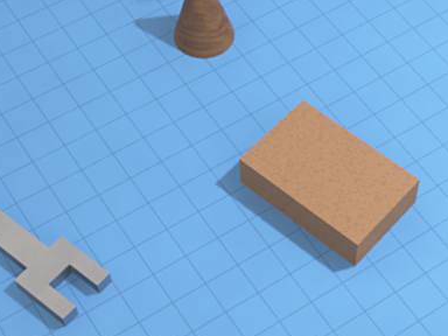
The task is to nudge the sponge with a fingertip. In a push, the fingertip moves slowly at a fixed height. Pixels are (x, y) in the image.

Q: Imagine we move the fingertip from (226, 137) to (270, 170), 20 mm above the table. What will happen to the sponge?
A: It slides, and turns counterclockwise by about 15° (seen from above).

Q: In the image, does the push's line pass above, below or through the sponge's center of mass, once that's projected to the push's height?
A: Below it
